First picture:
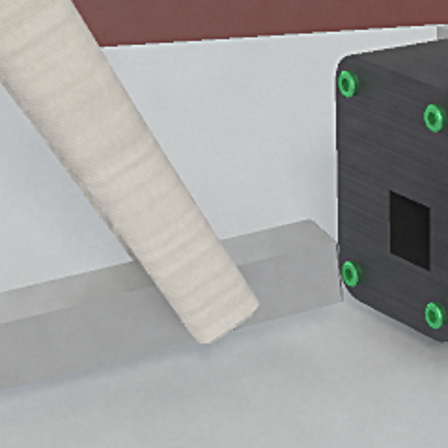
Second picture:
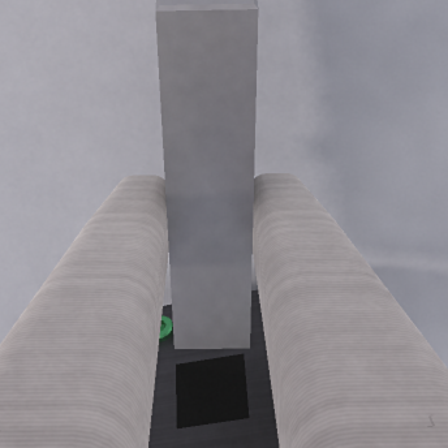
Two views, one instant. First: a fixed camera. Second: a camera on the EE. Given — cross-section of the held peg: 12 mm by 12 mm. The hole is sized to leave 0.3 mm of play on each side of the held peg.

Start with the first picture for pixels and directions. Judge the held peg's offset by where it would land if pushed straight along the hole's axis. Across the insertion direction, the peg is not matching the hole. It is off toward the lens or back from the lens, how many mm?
Back from the lens, 4.7 mm.

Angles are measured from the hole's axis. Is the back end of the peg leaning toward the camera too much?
No

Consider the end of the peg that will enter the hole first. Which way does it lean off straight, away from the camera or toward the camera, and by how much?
Toward the camera, 13°

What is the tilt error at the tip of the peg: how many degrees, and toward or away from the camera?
13° toward the camera

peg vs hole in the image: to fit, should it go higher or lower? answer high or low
high
